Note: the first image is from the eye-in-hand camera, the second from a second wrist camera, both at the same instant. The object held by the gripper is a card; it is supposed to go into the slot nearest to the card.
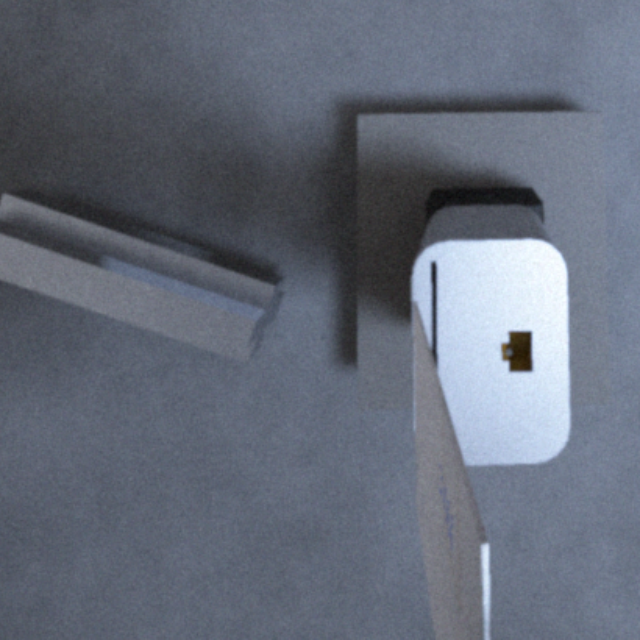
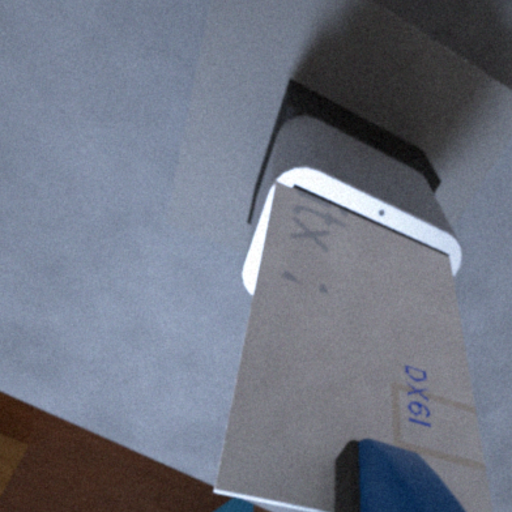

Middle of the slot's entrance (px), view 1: x=434, y=353
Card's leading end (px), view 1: x=416, y=401
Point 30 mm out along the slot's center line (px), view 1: x=426, y=409
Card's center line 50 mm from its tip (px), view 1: x=444, y=544
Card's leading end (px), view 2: x=368, y=222
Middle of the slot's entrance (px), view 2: x=375, y=223
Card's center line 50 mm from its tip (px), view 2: x=370, y=360
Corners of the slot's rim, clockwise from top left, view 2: x=295, y=183, x=448, y=253, x=445, y=258, x=293, y=189
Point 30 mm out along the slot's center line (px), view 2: x=388, y=272
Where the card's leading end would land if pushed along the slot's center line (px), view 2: x=363, y=202
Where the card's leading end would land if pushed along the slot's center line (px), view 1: x=421, y=375
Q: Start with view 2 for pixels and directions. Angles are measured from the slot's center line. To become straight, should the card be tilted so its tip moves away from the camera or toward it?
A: It should be tilted so its tip moves away from the camera.
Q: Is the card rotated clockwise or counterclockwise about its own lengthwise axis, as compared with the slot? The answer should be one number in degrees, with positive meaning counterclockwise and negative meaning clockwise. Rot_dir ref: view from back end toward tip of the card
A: 0
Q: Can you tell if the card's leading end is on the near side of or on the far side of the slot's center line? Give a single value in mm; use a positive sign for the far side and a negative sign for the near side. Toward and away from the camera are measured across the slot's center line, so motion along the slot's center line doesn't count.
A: -7.3
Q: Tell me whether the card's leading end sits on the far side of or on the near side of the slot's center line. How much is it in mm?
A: Near side, 7.3 mm
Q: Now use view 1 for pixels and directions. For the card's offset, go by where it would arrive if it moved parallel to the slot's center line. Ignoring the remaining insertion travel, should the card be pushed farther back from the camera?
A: No.
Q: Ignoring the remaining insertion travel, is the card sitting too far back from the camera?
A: Yes.
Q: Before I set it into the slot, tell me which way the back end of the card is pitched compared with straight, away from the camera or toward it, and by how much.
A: Toward the camera by 2°
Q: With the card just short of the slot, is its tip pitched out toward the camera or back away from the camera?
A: Back away from the camera
